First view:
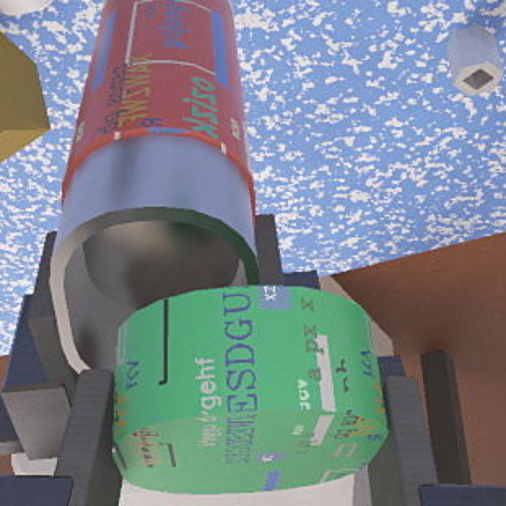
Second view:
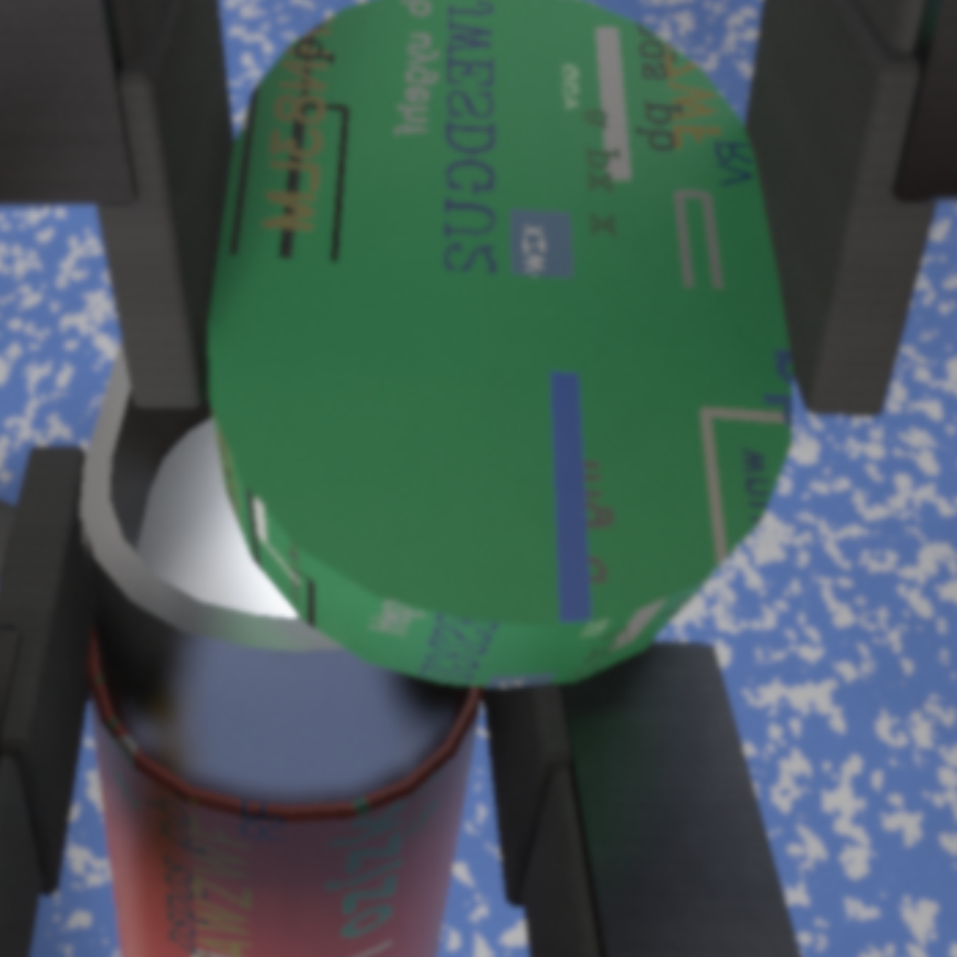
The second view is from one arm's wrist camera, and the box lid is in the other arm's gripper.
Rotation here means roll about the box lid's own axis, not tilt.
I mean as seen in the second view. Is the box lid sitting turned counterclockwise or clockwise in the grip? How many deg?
Clockwise, 2°

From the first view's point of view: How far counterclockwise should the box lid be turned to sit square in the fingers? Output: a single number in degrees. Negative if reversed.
2

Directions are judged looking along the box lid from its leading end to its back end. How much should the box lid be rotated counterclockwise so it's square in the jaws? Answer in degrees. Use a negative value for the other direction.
-2

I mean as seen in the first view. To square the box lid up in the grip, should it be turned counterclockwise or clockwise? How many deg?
Counterclockwise, 2°
